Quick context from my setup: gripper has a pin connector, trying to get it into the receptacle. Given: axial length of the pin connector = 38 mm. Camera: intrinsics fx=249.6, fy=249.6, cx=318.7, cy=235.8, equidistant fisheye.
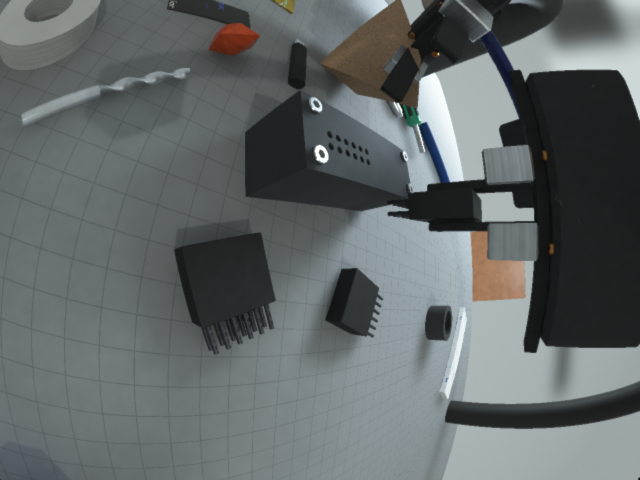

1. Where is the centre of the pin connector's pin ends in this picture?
[400, 210]

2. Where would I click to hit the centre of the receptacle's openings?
[350, 149]

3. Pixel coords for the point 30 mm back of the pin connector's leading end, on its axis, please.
[460, 207]

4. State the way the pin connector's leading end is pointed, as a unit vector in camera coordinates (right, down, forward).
[-0.73, 0.00, 0.69]

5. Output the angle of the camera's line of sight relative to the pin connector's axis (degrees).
65 degrees

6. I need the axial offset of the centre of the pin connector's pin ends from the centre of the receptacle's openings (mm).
2.7 mm

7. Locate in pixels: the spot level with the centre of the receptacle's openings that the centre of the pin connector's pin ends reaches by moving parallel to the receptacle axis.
[395, 211]

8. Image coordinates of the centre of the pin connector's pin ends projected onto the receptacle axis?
[356, 147]

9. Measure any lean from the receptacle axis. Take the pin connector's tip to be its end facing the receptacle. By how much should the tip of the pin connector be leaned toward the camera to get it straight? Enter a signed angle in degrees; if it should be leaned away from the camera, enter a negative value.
2°

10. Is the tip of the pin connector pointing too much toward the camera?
No

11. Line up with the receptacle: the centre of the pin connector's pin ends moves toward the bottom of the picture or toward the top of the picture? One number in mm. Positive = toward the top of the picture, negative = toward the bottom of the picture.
32.3

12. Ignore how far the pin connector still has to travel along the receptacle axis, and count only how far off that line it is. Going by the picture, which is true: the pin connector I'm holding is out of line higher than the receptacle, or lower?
lower

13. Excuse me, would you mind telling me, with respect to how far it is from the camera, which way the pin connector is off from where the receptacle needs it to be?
Too far from the camera

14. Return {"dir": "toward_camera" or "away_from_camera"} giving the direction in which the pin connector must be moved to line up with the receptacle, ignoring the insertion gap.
{"dir": "toward_camera"}

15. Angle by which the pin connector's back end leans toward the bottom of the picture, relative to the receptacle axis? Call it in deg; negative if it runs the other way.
7

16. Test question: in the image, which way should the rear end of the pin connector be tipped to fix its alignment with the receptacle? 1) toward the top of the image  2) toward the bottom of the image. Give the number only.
1

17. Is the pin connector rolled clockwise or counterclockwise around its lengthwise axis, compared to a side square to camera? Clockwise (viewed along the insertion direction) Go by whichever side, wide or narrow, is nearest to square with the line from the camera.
clockwise
